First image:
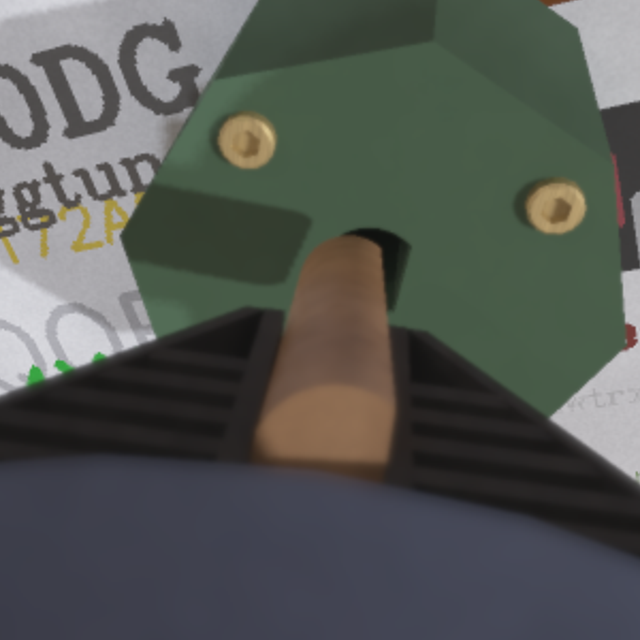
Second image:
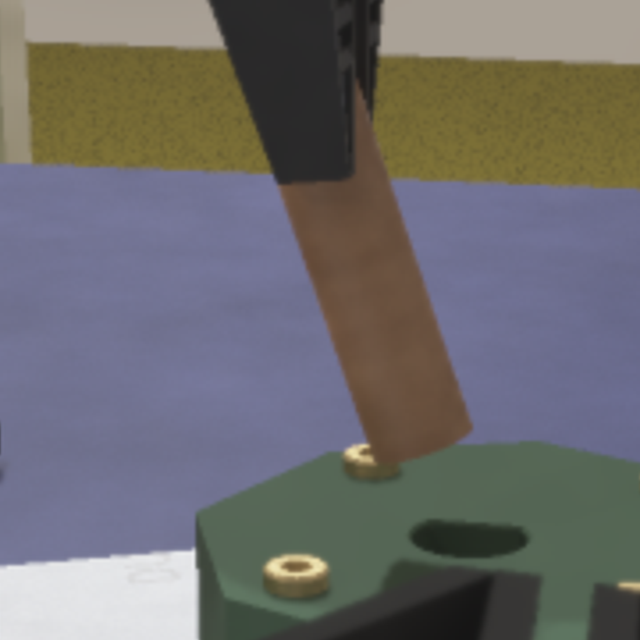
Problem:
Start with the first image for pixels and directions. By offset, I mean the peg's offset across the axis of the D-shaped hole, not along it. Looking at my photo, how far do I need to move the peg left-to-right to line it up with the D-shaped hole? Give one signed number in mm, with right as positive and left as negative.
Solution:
+2.4 mm
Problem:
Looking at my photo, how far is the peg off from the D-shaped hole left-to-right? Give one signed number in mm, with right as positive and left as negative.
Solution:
-2.4 mm
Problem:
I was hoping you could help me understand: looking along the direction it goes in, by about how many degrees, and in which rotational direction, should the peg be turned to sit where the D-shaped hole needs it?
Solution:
4.2° clockwise
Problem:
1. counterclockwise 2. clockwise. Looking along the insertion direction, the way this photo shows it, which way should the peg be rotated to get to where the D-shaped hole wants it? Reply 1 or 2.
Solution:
2
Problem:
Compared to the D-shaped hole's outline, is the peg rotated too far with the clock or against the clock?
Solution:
against
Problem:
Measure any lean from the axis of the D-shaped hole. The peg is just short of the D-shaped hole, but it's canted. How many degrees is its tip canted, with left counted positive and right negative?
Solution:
+1.9°
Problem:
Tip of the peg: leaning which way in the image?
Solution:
Left
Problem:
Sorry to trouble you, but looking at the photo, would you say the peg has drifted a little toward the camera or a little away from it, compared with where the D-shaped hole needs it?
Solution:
toward
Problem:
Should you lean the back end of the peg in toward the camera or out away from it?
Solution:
away
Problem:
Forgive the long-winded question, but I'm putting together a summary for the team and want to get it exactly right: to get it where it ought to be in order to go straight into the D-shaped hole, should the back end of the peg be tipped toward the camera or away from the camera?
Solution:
Away
